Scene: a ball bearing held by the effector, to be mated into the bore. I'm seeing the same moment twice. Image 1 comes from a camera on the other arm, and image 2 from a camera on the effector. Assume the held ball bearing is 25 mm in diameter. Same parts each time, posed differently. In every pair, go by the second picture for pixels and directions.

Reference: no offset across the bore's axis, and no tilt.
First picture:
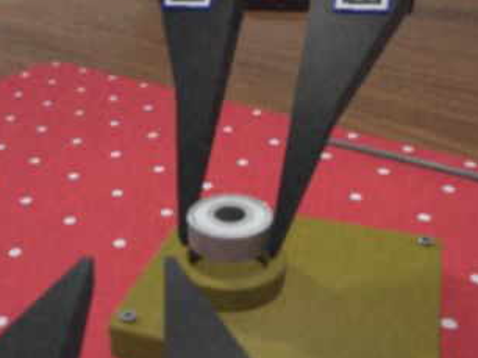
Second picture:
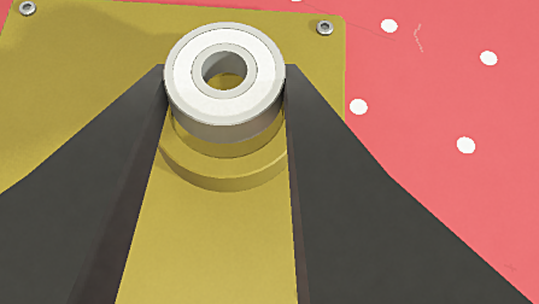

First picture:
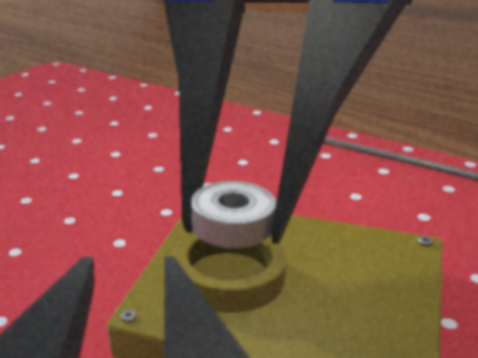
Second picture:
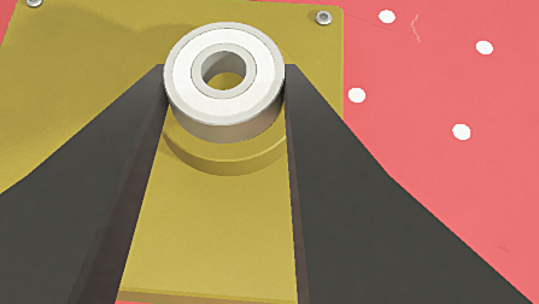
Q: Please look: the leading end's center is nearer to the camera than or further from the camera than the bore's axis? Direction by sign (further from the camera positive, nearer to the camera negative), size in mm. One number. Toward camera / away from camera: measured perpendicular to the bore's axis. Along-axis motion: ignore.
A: -4.6

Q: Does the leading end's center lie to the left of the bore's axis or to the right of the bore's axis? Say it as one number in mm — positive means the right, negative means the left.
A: -0.4
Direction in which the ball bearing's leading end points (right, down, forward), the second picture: [0.03, 0.53, 0.85]
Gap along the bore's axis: 7.9 mm

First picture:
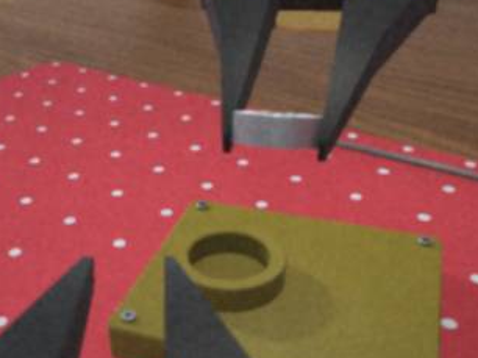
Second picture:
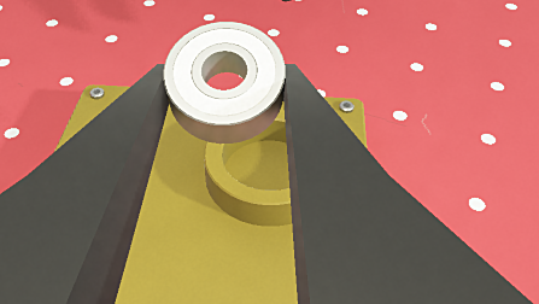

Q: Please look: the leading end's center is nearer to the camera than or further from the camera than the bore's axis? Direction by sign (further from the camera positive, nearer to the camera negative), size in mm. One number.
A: -12.3

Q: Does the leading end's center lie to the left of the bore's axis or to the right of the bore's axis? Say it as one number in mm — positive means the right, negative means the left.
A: -10.2
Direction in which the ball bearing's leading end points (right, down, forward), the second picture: [0.00, 0.53, 0.85]
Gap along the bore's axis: 31.7 mm

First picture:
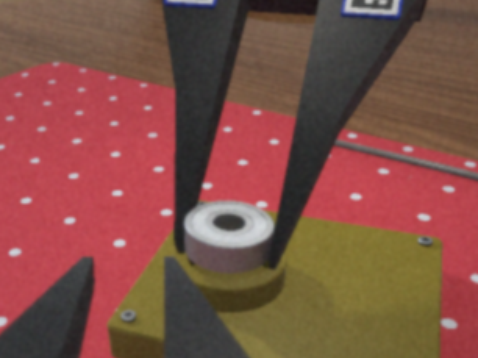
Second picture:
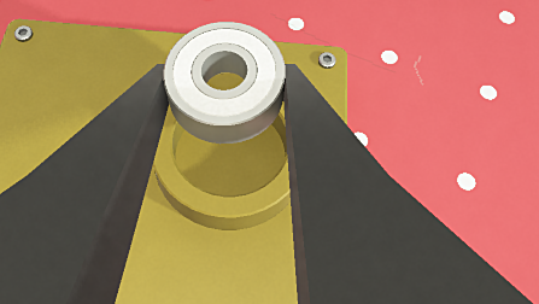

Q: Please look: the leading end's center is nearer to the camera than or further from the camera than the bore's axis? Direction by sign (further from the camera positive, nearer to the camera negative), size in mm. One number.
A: 7.7

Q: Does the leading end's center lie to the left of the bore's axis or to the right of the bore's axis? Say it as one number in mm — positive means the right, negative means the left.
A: -0.7
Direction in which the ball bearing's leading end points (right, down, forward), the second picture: [0.00, 0.53, 0.85]
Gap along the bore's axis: 7.8 mm
